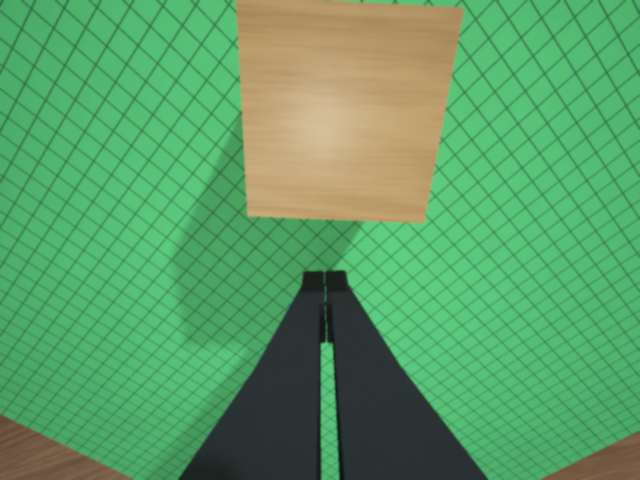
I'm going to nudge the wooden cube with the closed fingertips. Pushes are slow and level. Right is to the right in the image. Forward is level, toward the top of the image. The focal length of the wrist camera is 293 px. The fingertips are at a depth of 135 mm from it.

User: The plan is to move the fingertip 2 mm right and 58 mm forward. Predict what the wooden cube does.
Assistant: It slides along with almost no turn.
